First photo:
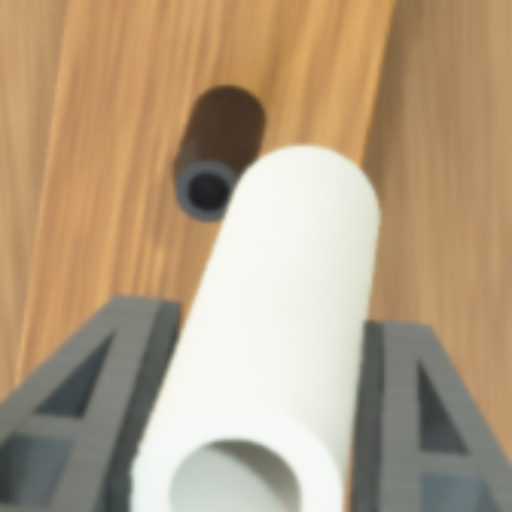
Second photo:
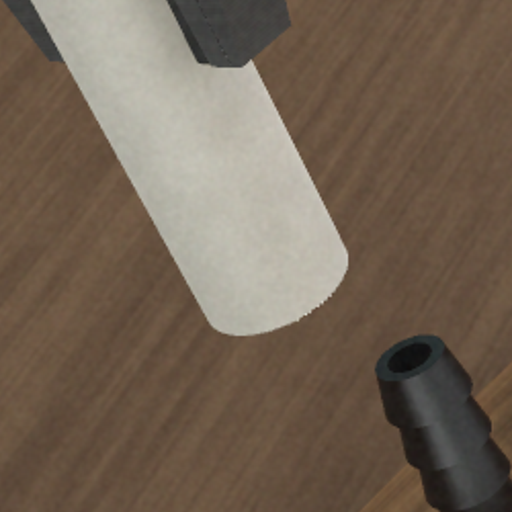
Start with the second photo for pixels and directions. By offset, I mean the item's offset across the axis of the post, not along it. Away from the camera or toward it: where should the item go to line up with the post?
Toward it

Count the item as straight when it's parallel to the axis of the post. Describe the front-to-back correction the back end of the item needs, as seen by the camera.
Leaning away from the camera

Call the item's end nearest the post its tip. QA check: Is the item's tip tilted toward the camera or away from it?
The tip is tilted 3° away from the camera.

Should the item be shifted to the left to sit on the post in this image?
No

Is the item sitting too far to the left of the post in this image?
Yes
